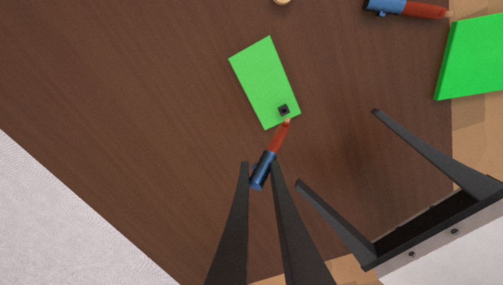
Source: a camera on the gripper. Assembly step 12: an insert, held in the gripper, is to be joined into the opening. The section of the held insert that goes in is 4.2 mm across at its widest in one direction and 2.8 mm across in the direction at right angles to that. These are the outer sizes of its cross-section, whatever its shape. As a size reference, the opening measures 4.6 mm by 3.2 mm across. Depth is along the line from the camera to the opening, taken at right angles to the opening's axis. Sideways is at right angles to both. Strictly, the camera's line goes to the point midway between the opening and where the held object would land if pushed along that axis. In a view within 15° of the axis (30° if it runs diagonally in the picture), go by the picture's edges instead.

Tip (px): [288, 119]
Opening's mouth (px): [284, 111]
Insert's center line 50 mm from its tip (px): [264, 165]
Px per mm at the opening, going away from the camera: 1.1
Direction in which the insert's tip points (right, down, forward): [0.41, -0.71, 0.56]

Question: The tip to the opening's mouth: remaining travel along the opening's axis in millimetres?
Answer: Unclear from this far: roughly 7 to 26 mm. A closer look would help.
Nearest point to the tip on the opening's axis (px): [286, 116]

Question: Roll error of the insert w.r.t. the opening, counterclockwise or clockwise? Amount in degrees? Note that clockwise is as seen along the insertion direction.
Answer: Unclear from this view: somewhere between 35° clockwise and 17° counterclockwise. I'd look again from closer, or from another side.

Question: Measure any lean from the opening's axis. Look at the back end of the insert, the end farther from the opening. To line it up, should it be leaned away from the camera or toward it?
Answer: Toward it

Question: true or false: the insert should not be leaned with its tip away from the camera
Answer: false

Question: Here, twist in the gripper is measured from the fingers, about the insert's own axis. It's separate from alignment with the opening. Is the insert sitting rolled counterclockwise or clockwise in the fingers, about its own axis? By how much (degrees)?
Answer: Unclear from this view: probably between 13° clockwise and 39° counterclockwise. I'd look again from closer, or from another side.

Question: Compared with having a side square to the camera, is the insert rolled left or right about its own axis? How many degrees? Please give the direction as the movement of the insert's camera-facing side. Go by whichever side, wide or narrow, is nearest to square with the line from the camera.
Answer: Can't tell exactly from this view: somewhere between 46° left and 6° right. A closer look or another angle would help.

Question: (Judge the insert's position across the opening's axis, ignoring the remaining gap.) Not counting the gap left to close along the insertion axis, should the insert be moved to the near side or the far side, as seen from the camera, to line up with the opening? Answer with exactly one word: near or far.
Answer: near

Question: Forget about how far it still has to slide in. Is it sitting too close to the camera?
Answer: No
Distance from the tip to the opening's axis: 2.7 mm
